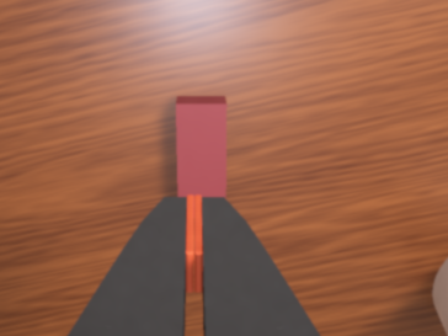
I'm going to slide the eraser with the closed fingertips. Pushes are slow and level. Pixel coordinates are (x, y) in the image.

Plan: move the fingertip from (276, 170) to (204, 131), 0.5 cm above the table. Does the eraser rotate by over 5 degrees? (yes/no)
yes
